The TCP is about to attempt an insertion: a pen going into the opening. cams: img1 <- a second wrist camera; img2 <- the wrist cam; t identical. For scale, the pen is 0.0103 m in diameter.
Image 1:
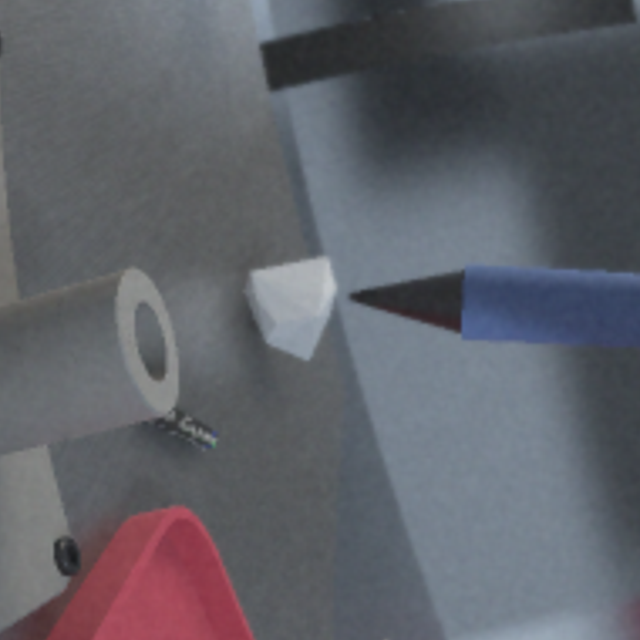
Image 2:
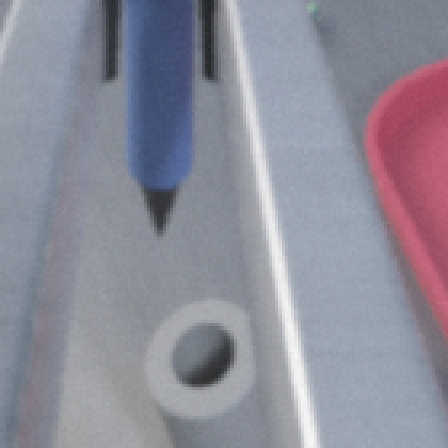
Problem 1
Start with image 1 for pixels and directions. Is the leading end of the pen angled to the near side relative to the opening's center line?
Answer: no

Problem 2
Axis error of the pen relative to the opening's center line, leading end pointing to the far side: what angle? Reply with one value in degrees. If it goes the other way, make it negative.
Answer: 2

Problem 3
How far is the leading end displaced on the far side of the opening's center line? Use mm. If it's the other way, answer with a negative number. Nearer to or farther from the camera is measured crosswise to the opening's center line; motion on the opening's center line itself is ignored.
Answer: 0

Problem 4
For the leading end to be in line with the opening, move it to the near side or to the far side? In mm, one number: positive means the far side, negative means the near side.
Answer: 0
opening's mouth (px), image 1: x=151, y=341
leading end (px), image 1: x=349, y=296
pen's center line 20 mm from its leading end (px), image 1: x=493, y=303
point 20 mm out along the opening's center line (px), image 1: x=280, y=309
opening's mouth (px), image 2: x=203, y=354
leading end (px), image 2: x=159, y=233
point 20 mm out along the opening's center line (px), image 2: x=173, y=275
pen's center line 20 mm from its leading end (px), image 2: x=159, y=142
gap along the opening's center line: 30 mm
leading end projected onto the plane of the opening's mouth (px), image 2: x=205, y=354
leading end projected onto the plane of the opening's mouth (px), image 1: x=152, y=344
